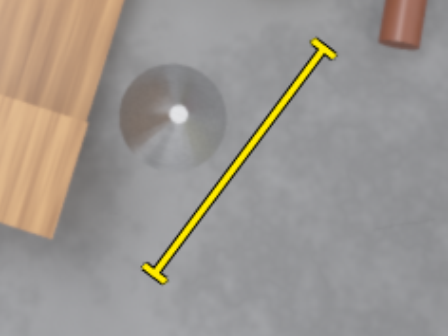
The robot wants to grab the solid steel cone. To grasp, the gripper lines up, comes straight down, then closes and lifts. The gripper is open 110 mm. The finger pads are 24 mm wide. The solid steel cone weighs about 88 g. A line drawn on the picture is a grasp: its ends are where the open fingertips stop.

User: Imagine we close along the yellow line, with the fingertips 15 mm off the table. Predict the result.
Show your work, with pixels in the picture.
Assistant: Open fingertips: (154, 273) and (323, 48)
Way in: clear.
Between the pads: nothing. They close 10 mm to the side of it.
Answer: The fingers miss it, and close on air.
